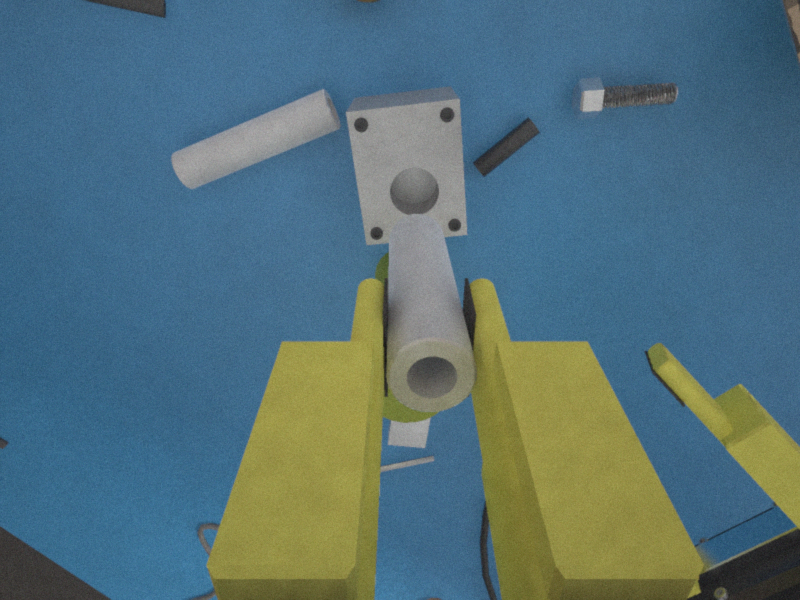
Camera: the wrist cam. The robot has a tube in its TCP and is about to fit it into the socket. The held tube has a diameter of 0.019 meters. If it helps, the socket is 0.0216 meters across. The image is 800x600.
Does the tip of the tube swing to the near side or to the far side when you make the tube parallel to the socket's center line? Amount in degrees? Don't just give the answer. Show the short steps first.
Tip at (416, 240)
50 mm back along its center line: (424, 307)
If it were straight, that would be at (421, 310)
The difference has a component of 2.8 px to the near side
At about 3.32 px/mm, that's 2.8 / 3.32 = 0.8 mm
Its back end leans asin(0.8 / 50) = 1° that way, so its tip points to the far side
=> 1° to the near side
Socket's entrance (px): (414, 192)
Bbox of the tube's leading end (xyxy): [389, 213, 443, 265]
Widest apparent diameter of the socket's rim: 49 px
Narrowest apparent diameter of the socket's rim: 48 px
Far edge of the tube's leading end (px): (418, 265)
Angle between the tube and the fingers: 4°
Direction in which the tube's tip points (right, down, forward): [-0.01, -0.46, 0.89]
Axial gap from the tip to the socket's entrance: 54.4 mm
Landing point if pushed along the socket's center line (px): (413, 194)
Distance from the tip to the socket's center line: 1.0 mm
